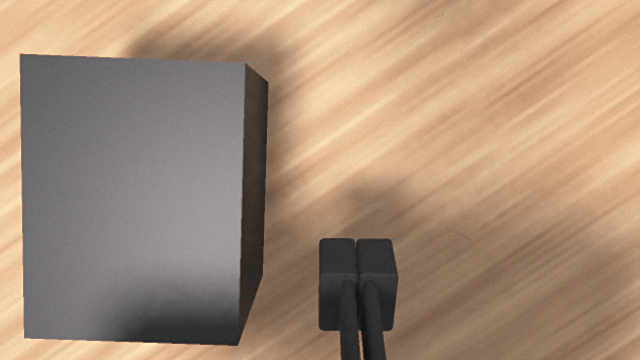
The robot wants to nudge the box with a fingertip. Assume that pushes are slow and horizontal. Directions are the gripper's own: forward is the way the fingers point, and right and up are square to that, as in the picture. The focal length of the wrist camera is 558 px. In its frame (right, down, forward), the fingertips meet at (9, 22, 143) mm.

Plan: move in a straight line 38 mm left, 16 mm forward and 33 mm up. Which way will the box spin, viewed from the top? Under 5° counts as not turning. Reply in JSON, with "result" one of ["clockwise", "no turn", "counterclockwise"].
{"result": "counterclockwise"}

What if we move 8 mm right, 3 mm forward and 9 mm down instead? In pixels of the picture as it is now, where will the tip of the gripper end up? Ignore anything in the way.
(383, 285)

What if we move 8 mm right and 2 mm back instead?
(384, 271)

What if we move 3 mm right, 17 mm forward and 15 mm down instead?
(360, 266)

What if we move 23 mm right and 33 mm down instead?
(428, 354)

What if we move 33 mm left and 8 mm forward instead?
(230, 247)

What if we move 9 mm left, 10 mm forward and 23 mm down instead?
(319, 303)

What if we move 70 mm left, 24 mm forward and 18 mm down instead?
(120, 259)
